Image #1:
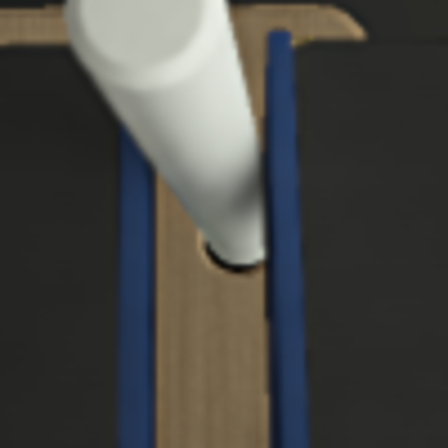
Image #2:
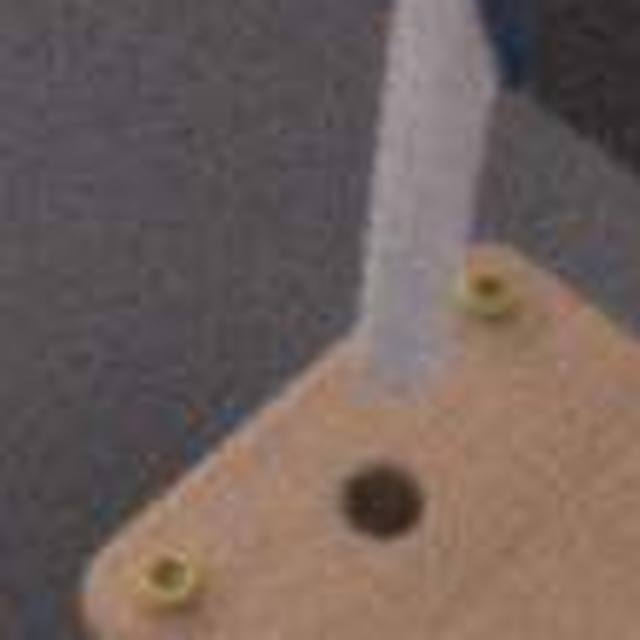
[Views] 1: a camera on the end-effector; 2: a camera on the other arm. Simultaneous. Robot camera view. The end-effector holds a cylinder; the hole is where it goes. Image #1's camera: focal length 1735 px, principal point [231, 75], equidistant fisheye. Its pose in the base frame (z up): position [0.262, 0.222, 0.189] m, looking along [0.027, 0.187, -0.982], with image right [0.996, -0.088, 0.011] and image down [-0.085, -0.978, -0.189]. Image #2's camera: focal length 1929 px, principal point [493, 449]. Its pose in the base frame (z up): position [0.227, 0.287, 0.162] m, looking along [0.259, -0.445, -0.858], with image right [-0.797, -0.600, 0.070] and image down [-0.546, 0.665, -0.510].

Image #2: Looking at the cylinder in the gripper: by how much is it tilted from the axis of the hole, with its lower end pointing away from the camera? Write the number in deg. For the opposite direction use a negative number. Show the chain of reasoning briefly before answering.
Lower end at [399, 365]
30 mm back along its center line: [444, 51]
If it were straight, that would be at [417, 29]
The difference has a component of 18.8 px towards the camera
At about 15.41 px/mm, that's 18.8 / 15.41 = 1.2 mm
Its upper end leans asin(1.2 / 30) = 2° that way, so its lower end points away from the camera
Answer: +2
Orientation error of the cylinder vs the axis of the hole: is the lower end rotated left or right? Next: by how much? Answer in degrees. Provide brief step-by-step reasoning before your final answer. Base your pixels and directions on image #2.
Lower end at [399, 365]
30 mm back along its center line: [444, 51]
If it were straight, that would be at [417, 29]
The difference has a component of 28.6 px right
At about 20.53 px/mm, that's 28.6 / 20.53 = 1.4 mm
Its upper end leans asin(1.4 / 30) = 3° that way, so its lower end points left
Answer: 3 degrees left
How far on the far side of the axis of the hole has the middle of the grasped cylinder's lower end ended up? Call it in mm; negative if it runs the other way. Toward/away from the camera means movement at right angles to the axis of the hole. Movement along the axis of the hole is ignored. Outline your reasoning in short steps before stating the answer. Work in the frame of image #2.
Lower end at [399, 365], hole at [385, 502]
Gap along the axis ≈ 16.1 mm
Pushed straight in, it lands at [393, 492]
Its miss has a component of 10.5 px away from the camera
Scale that way ≈ 12.6 px/mm
Offset = 10.5 / 12.6 = 0.8 mm
Answer: +0.8
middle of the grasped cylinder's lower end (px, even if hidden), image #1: [242, 230]
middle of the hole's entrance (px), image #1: [237, 238]
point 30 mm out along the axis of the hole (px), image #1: [243, 194]
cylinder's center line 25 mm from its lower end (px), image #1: [223, 187]
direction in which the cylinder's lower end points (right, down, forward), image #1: [0.05, 0.19, 0.98]
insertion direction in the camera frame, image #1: [-0.01, 0.19, 0.98]
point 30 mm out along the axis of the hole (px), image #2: [397, 241]
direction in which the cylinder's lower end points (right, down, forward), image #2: [-0.12, 0.47, 0.87]
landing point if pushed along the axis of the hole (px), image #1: [239, 249]
